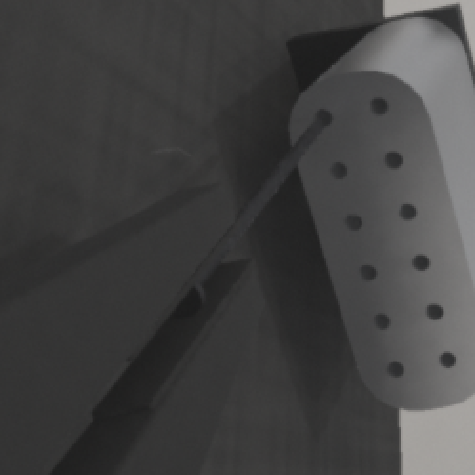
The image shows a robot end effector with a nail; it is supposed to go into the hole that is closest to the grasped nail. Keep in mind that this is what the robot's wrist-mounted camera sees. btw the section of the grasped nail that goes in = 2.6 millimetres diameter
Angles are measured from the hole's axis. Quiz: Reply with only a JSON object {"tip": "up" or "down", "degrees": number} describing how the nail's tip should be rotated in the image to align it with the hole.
{"tip": "down", "degrees": 3}

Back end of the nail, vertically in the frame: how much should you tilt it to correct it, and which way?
3°, up
